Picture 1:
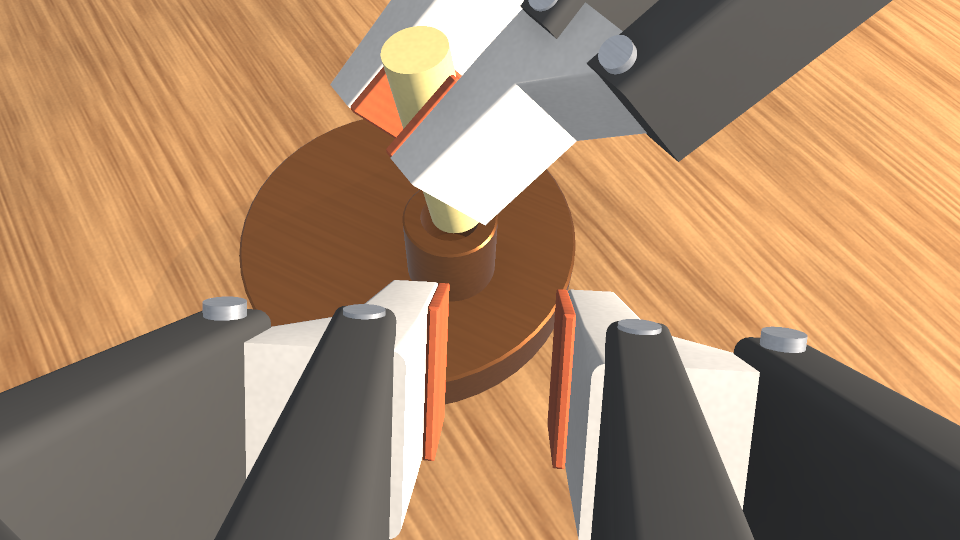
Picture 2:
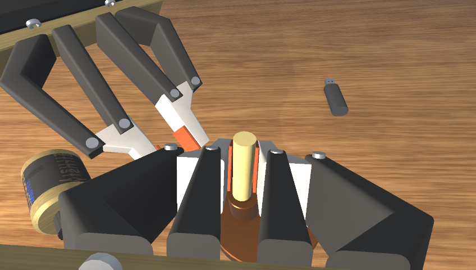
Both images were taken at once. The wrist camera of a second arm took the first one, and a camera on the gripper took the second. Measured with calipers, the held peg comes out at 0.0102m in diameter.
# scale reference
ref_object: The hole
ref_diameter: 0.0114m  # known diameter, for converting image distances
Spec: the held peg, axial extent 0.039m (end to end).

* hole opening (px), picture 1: [450, 216]
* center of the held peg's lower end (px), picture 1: [457, 211]
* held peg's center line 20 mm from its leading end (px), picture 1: [438, 139]
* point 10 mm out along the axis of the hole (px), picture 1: [449, 183]
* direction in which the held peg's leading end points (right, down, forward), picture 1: [0.13, 0.54, 0.83]
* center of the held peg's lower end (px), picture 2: [241, 193]
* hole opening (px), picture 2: [243, 193]
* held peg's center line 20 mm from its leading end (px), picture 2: [243, 168]
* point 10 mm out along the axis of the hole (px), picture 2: [242, 183]
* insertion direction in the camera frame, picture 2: [0.07, 0.69, 0.72]
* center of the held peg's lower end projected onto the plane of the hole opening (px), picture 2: [242, 194]
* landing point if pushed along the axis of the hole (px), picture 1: [457, 217]
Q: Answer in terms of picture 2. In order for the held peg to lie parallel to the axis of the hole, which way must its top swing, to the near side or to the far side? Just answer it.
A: near side
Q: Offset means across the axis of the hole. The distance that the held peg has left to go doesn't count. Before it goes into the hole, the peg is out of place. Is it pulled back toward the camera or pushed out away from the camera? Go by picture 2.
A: Pulled back
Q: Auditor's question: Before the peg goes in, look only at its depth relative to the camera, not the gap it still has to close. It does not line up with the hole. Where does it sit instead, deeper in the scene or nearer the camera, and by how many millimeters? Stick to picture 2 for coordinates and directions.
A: Nearer the camera, 0.9 mm
